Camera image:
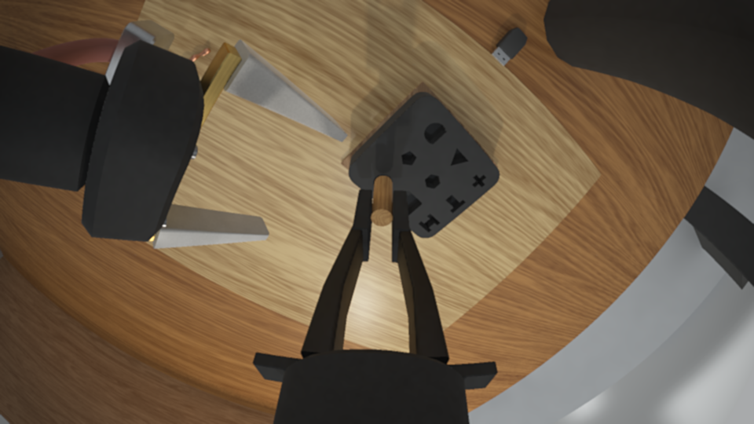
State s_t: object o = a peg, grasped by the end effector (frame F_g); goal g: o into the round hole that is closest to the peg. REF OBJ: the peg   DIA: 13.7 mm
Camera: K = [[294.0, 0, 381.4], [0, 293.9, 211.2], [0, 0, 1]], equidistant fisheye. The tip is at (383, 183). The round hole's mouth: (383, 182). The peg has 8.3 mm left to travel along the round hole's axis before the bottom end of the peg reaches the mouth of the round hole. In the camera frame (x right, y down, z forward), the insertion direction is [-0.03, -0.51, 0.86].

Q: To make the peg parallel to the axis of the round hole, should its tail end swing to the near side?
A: yes

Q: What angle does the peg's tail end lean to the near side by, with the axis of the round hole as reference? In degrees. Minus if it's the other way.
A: -4

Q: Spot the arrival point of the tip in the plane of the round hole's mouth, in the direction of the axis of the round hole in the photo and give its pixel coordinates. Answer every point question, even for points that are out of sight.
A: (383, 179)

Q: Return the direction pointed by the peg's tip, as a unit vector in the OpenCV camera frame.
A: [0.03, -0.57, 0.82]

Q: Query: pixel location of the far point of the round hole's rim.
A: (383, 190)

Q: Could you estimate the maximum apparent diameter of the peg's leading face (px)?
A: 18 px

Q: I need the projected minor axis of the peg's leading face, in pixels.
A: 15 px

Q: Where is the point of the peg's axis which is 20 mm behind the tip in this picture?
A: (382, 197)

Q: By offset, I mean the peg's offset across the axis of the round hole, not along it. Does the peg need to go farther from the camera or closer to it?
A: Farther from the camera, by 3 mm.

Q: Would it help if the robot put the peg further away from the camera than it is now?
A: Yes
